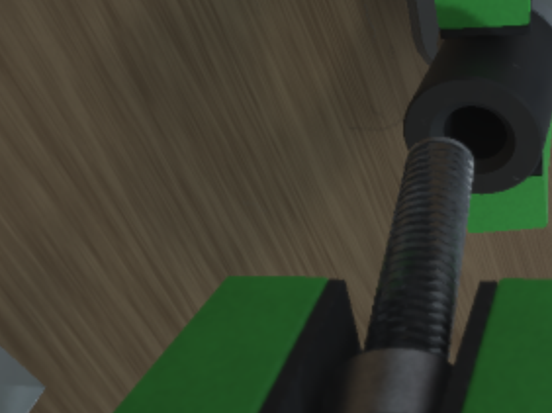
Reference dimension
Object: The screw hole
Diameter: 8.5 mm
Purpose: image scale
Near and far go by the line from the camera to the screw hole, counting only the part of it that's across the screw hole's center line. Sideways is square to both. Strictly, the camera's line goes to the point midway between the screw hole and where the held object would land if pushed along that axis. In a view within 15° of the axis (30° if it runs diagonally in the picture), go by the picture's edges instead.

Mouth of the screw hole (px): (473, 138)
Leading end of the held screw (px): (440, 161)
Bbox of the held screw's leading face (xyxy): [407, 135, 474, 185]
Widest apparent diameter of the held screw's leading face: 67 px
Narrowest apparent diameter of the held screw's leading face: 49 px
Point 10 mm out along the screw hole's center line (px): (455, 181)
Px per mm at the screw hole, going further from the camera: 6.2
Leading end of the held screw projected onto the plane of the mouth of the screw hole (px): (465, 106)
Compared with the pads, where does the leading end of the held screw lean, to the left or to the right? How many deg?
6° left
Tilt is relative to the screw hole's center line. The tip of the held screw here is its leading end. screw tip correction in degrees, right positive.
9
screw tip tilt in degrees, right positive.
-9
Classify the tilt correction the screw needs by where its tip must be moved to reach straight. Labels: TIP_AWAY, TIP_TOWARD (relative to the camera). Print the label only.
TIP_AWAY
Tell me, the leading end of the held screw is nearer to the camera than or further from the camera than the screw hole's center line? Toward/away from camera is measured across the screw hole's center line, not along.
Nearer
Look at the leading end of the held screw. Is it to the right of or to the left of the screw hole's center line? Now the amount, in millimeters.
2.6 mm left
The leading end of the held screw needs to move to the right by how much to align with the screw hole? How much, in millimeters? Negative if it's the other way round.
2.6
